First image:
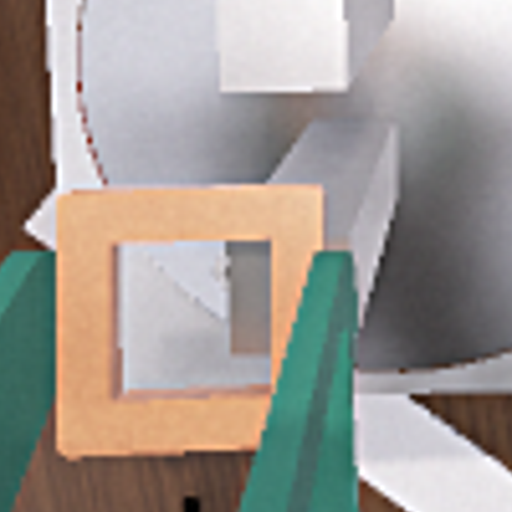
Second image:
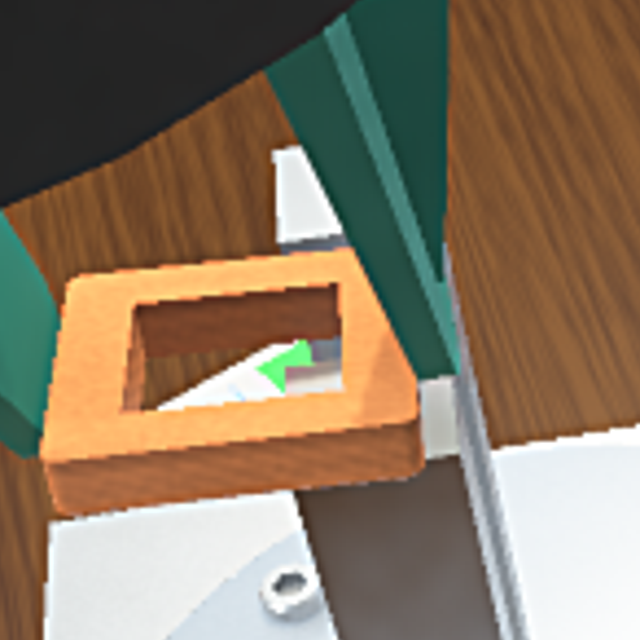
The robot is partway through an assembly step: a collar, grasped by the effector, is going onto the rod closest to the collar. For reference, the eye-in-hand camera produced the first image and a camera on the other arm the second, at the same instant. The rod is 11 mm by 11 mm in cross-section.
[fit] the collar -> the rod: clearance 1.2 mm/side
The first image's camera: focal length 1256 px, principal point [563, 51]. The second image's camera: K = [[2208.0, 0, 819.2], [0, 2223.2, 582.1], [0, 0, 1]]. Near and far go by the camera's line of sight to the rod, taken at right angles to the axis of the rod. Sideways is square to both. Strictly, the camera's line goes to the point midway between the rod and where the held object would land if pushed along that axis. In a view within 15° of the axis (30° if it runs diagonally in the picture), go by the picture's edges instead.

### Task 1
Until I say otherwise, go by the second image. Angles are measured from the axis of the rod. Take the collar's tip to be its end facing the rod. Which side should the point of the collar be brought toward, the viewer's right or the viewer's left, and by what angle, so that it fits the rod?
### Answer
The viewer's right, 5°
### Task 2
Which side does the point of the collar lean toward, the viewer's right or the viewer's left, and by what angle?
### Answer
The viewer's left, 5°
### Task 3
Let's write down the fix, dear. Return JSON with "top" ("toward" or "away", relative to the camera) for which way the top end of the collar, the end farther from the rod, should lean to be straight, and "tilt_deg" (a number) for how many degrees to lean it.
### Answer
{"top": "toward", "tilt_deg": 9}
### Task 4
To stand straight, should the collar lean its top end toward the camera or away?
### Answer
toward
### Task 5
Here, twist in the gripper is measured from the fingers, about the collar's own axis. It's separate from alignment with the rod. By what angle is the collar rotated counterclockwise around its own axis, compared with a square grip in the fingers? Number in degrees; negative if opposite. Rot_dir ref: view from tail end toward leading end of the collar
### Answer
1
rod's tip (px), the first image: [289, 297]
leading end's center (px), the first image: [199, 311]
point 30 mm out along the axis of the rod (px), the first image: [219, 446]
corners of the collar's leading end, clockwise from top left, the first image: [68, 188], [325, 182], [327, 431], [69, 444]
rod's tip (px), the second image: [370, 409]
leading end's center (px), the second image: [246, 401]
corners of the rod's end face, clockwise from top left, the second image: [283, 367], [446, 341], [460, 453], [288, 481]
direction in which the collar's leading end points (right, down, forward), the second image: [0.01, 0.79, 0.61]
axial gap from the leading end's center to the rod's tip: 2.6 mm
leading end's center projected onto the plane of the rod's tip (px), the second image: [255, 430]
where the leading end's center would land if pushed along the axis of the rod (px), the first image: [205, 301]
